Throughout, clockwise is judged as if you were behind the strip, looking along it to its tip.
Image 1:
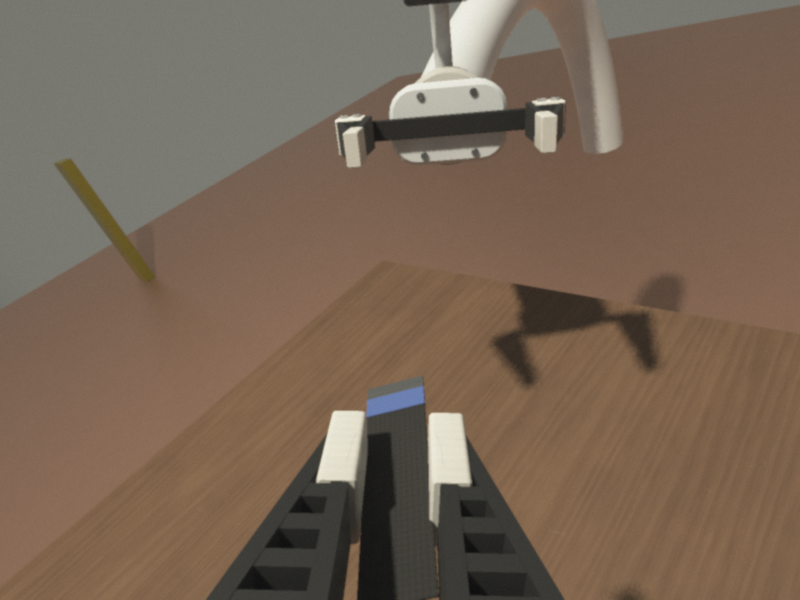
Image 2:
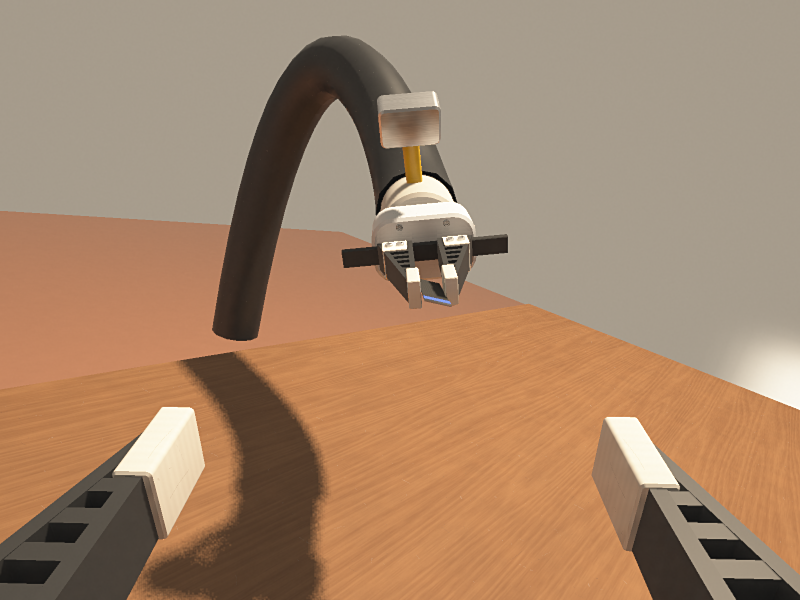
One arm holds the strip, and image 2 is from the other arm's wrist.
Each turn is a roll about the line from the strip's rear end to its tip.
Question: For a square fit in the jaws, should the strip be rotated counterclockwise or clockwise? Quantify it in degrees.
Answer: 19° clockwise

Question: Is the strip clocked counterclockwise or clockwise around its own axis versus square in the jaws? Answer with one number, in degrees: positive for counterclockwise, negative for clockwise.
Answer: 19
